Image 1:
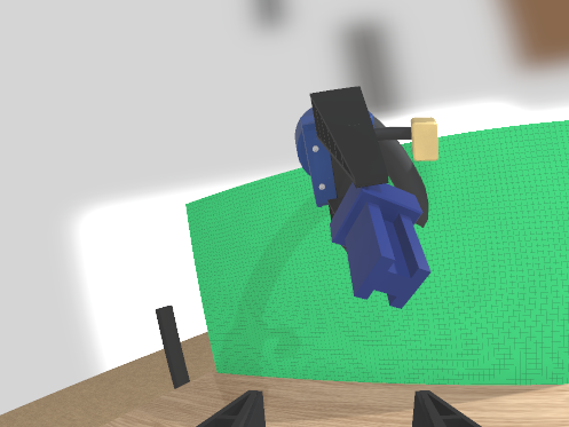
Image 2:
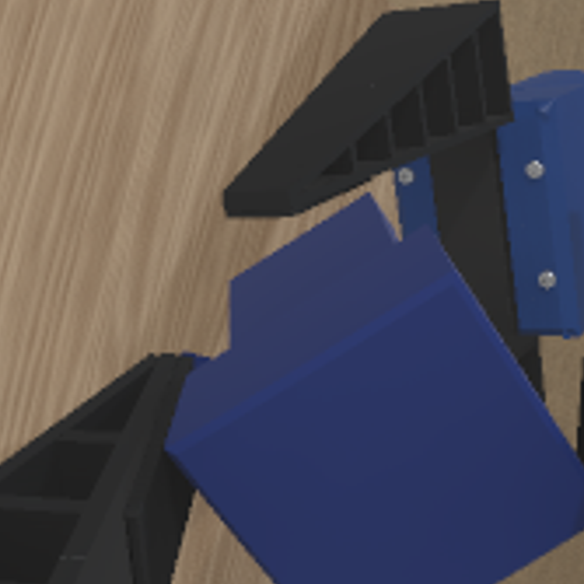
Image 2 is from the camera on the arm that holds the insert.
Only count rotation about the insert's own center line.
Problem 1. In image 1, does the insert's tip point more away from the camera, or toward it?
toward
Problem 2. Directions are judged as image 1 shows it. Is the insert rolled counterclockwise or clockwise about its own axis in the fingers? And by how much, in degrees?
32 deg clockwise
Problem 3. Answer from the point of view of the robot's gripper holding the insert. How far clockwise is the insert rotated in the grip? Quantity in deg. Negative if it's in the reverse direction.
-32
